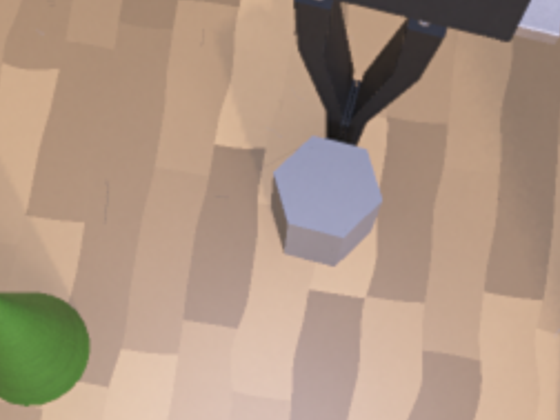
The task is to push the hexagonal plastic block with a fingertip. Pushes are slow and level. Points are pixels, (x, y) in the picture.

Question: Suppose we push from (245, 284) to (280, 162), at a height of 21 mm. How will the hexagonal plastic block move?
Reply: It slides, and turns clockwise by about 25° (seen from above).
